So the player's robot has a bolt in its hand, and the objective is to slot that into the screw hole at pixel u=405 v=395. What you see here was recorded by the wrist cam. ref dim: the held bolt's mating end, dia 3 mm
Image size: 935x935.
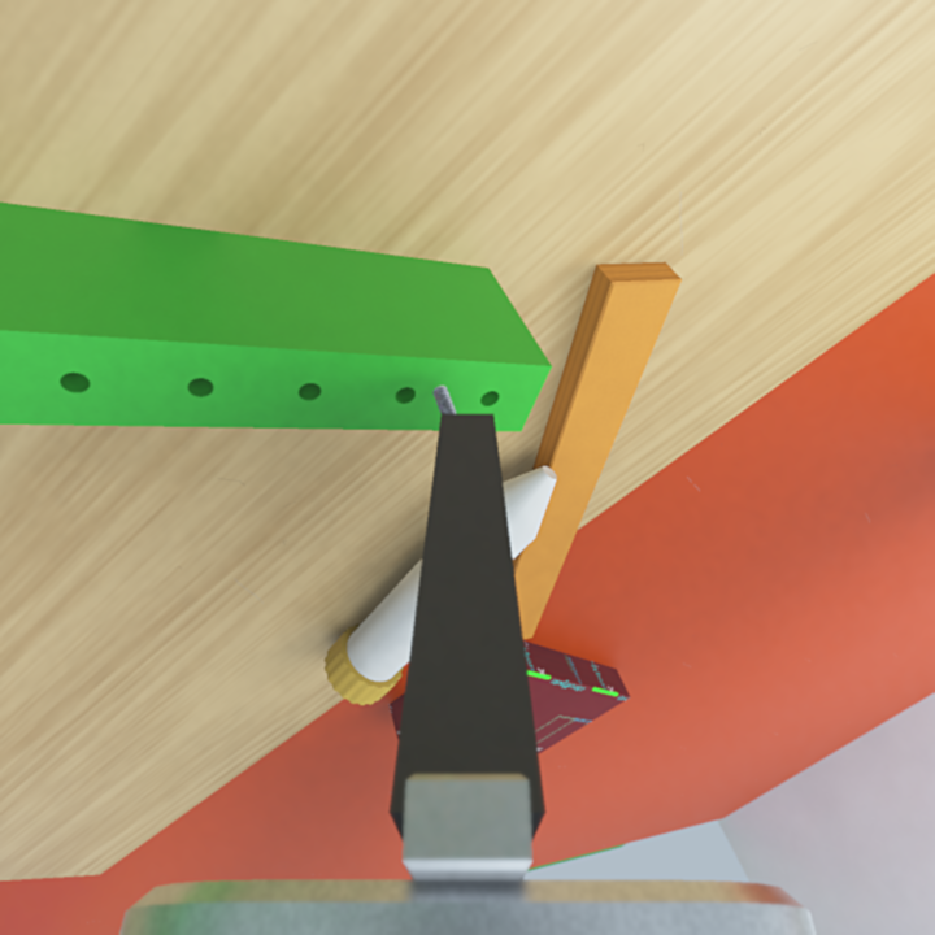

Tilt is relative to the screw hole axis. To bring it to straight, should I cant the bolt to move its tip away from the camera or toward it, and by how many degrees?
Tip away from the camera, 8.2°
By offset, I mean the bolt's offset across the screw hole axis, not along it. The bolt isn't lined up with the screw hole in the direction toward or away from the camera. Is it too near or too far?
Too near
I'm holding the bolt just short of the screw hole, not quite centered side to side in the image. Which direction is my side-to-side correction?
Leftward.
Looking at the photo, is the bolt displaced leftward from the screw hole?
No
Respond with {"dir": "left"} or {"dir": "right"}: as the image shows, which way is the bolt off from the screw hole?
{"dir": "right"}
